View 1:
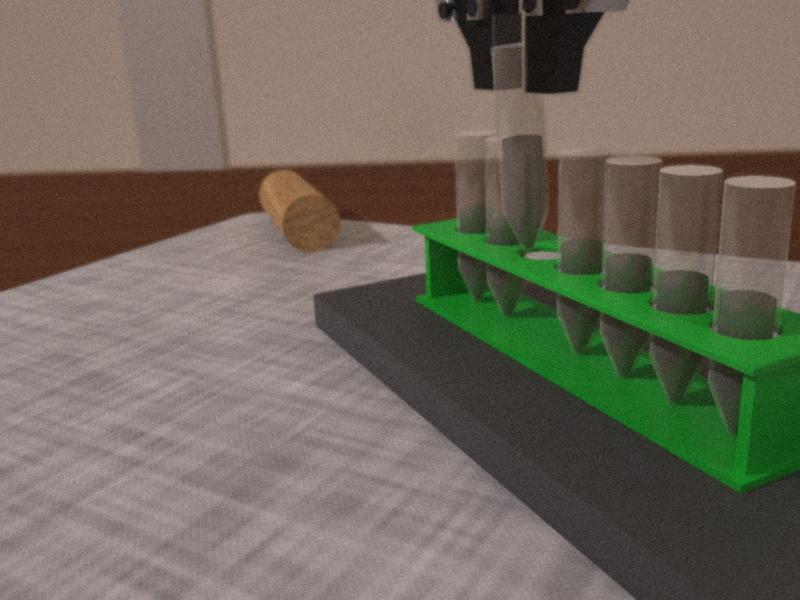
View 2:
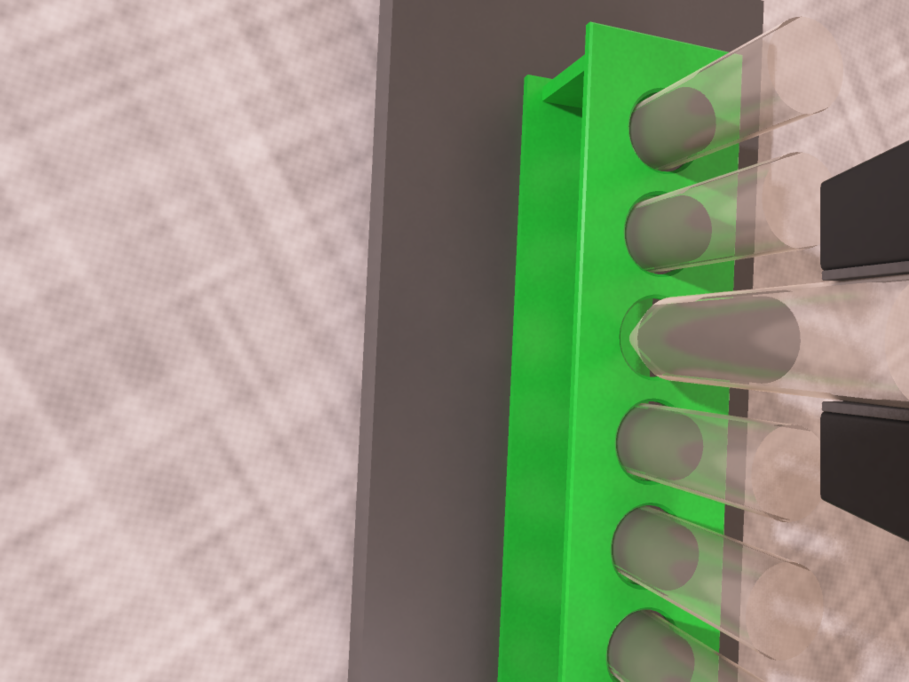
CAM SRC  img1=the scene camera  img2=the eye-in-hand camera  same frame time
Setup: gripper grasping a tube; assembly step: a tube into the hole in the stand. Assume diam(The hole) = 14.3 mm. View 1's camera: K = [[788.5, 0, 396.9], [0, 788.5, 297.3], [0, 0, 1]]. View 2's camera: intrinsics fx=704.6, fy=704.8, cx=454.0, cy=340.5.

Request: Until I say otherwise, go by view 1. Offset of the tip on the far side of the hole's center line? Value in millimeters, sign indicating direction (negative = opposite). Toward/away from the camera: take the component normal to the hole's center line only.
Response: -3
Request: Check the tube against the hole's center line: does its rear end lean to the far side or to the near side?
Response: Near side
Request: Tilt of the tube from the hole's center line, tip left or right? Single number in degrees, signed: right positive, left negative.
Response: 3
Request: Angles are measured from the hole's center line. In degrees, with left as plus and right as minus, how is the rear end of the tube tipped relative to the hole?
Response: +3°
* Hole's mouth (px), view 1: (542, 252)
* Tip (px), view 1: (528, 248)
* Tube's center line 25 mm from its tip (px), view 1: (523, 165)
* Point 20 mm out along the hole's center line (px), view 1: (542, 185)
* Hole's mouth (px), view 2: (656, 337)
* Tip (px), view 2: (637, 338)
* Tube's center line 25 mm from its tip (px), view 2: (727, 339)
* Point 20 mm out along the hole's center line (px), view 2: (735, 337)
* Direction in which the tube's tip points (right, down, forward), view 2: [-0.24, -0.01, 0.97]
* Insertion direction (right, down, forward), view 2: [-0.32, 0.00, 0.95]
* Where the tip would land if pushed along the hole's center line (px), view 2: (631, 338)
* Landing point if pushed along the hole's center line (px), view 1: (528, 255)
